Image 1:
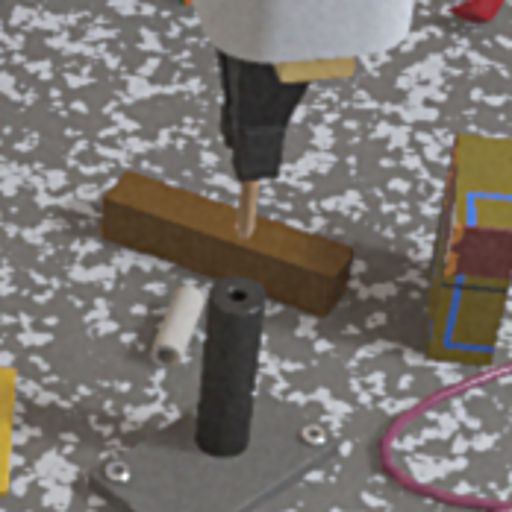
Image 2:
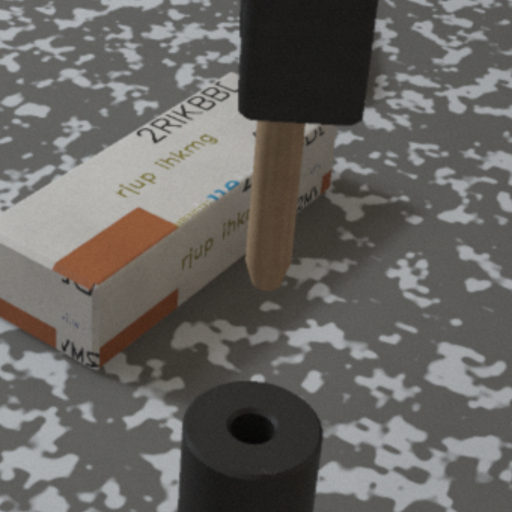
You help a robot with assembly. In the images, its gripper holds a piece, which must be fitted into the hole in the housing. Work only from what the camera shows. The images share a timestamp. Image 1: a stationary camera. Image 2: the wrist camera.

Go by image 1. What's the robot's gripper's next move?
It's lined up and straight, so push it straight in.
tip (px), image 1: (243, 235)
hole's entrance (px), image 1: (237, 294)
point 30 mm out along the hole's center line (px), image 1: (247, 201)
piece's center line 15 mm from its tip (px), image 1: (249, 187)
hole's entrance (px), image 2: (252, 425)
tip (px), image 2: (266, 281)
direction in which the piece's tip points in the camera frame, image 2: [-0.05, 0.85, 0.53]
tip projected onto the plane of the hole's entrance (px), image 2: (252, 425)
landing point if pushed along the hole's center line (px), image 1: (237, 294)
